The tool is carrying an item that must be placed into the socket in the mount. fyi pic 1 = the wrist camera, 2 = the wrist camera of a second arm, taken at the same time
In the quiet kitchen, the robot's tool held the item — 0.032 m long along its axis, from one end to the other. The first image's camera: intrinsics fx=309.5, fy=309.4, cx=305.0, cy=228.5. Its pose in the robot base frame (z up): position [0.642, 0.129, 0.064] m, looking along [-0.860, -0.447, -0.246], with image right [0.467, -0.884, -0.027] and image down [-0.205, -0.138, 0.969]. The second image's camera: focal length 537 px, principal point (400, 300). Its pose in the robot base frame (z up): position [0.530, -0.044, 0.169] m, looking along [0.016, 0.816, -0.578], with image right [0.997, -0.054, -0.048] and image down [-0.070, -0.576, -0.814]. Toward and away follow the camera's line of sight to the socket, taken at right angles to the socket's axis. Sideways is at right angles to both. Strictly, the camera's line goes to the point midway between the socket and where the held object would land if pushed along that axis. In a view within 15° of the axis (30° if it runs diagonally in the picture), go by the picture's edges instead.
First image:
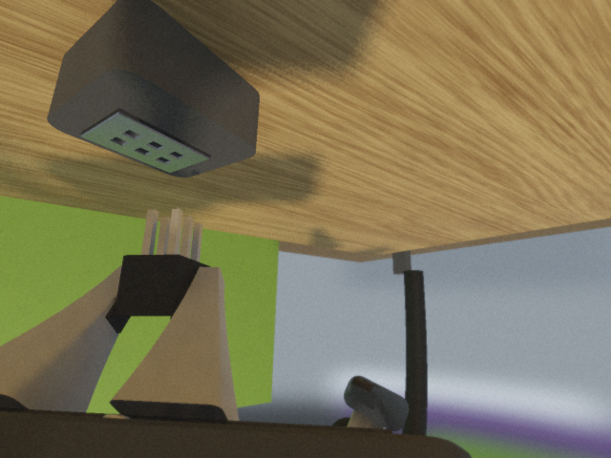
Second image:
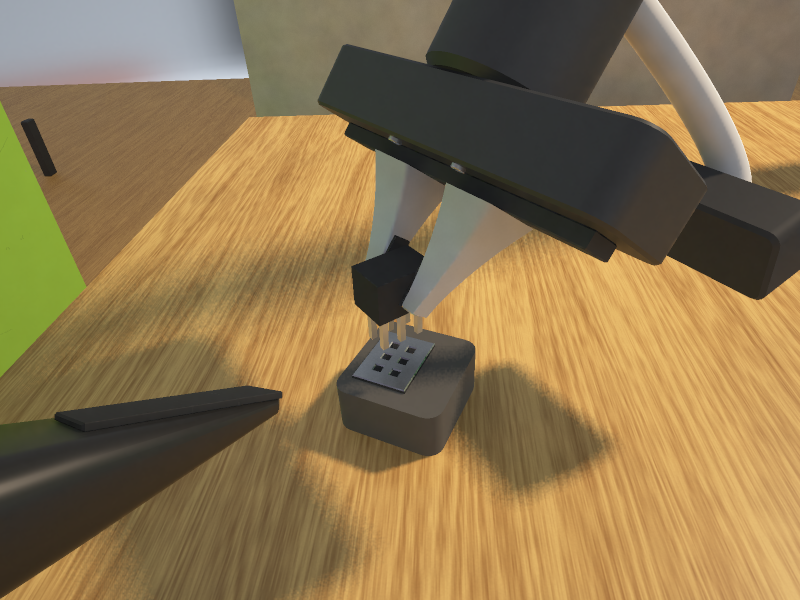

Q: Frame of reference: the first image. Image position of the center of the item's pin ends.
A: (177, 217)

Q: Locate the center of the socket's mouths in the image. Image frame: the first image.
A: (149, 148)

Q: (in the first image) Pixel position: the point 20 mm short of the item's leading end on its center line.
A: (170, 276)

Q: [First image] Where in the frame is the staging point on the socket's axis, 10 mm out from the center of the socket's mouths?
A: (144, 175)

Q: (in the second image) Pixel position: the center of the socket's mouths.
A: (394, 358)

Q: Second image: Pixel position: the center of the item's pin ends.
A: (395, 333)

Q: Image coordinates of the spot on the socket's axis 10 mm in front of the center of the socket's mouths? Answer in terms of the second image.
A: (393, 340)

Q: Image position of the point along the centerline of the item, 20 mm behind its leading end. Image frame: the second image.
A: (394, 292)

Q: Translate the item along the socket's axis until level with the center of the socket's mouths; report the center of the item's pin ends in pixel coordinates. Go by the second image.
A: (398, 377)

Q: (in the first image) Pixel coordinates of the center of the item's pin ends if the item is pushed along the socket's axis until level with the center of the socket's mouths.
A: (185, 155)

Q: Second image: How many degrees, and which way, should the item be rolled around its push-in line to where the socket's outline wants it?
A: 29° counterclockwise.

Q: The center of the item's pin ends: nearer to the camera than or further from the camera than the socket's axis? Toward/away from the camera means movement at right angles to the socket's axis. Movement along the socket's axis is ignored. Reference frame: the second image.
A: nearer

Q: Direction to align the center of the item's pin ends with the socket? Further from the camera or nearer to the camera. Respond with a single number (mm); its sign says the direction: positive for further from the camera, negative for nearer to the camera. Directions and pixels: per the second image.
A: 11.9

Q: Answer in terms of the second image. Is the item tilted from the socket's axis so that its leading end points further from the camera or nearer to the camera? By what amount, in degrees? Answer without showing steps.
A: 1 deg further

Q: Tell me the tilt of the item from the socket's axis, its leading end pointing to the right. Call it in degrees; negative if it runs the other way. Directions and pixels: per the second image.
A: -1
